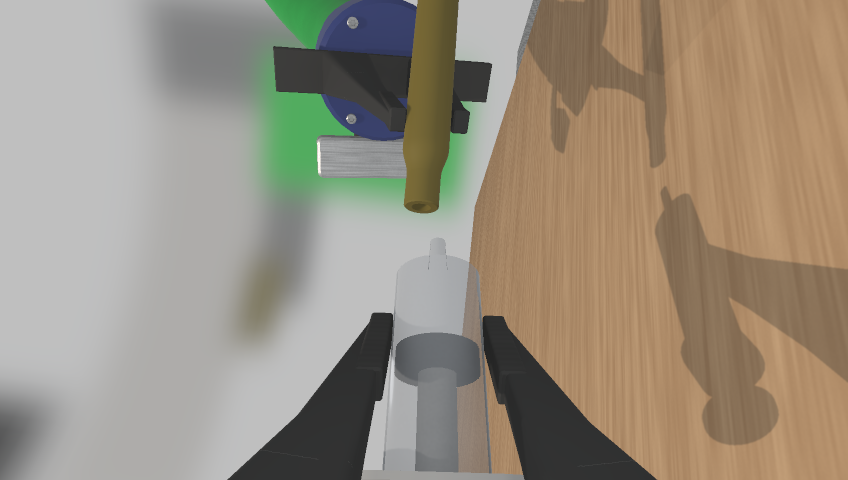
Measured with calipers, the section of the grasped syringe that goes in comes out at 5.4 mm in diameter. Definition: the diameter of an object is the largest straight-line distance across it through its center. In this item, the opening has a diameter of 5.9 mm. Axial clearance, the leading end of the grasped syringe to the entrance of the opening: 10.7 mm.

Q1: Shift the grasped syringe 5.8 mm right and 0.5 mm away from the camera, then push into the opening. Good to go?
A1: Not yet. That move goes the wrong way. Tilt the grasped syringe's tail end 2° left and 20° away from the camera, pivoting on its tip. Move the grasped syringe 5.8 mm left and 0.5 mm away from the camera. Then push it straight in.
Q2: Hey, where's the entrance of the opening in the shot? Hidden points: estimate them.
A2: [421, 207]
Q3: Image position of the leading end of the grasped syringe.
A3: [437, 242]
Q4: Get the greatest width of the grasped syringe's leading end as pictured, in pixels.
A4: 15 px
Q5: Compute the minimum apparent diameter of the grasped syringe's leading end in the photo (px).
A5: 9 px
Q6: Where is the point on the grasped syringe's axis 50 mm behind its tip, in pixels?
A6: [437, 421]
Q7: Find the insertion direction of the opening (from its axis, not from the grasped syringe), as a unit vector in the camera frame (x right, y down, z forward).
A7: [0.08, -0.95, 0.30]
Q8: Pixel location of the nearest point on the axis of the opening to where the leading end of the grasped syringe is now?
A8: [418, 241]
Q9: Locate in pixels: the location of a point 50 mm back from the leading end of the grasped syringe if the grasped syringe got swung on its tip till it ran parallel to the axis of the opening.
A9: [425, 426]
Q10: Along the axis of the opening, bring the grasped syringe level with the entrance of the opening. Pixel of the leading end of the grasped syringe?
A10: [440, 208]
